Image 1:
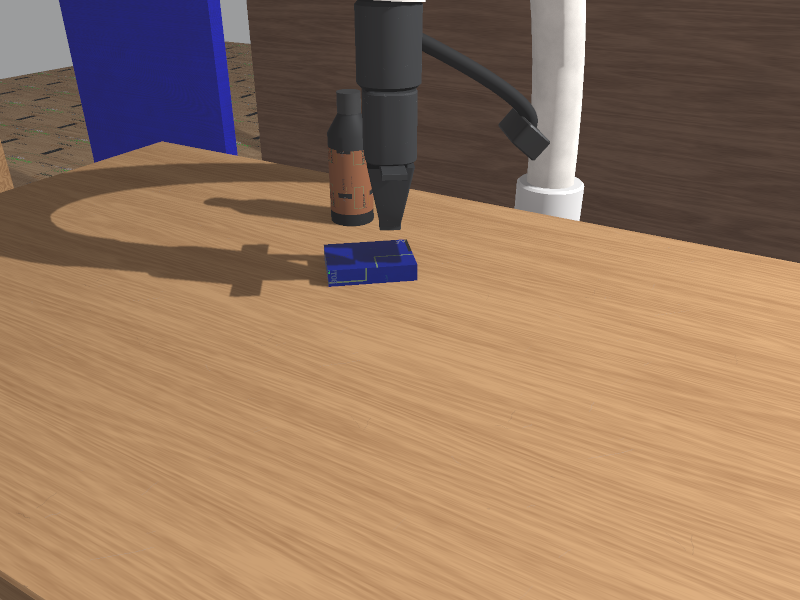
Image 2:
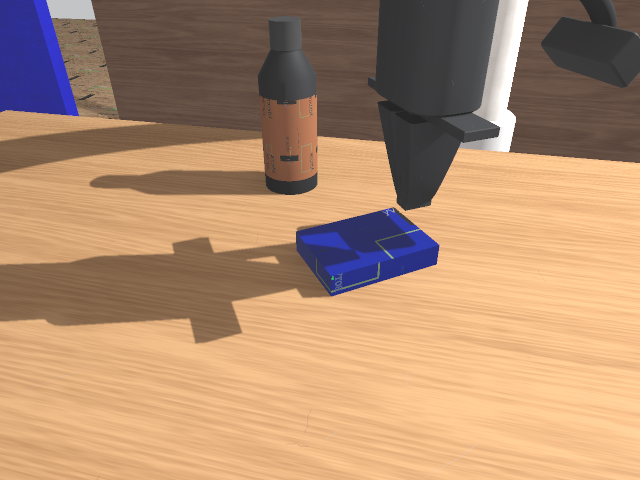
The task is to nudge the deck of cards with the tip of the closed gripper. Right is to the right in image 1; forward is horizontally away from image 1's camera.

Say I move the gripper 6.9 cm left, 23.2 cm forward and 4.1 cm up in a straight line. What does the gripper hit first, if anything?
The bottle
